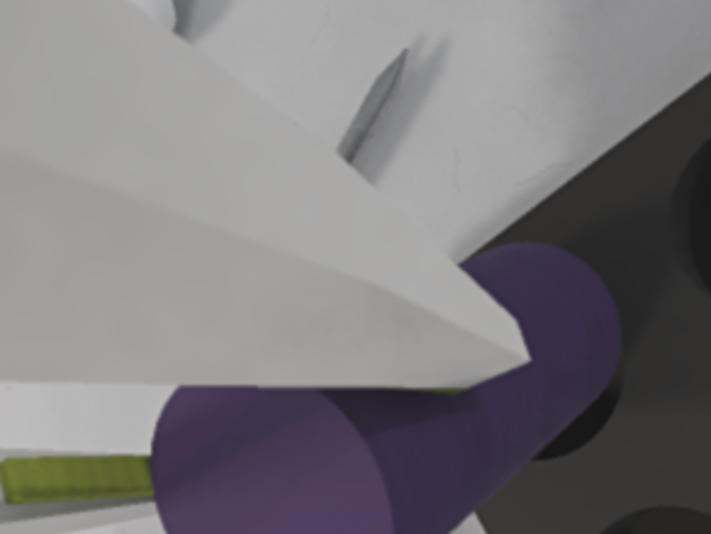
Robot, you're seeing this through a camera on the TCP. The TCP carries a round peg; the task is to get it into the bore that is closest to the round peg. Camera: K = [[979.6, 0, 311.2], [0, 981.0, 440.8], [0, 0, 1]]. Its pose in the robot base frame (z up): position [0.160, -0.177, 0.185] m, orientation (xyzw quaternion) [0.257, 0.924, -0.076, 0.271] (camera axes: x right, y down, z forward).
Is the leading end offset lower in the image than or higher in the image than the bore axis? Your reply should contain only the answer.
Higher

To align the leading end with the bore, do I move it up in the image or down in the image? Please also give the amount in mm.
6 mm down

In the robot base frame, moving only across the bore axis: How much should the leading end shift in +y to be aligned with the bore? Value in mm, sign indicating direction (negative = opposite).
4

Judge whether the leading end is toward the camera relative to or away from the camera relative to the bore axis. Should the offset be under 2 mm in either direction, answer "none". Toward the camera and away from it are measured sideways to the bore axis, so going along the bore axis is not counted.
none

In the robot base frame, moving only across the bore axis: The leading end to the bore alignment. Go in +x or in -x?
+x

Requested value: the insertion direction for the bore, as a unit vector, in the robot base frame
[0.00, 0.00, -1.00]

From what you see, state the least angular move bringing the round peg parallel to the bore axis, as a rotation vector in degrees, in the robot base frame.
[15, -11, 0]
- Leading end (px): [528, 334]
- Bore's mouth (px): [533, 371]
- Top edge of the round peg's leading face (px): [540, 243]
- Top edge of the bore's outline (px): [554, 281]
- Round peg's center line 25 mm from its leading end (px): [465, 375]
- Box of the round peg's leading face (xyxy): [444, 242, 620, 422]
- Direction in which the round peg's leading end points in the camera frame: [0.53, -0.31, 0.79]
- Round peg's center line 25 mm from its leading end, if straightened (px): [465, 318]
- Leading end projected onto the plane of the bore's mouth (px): [544, 338]
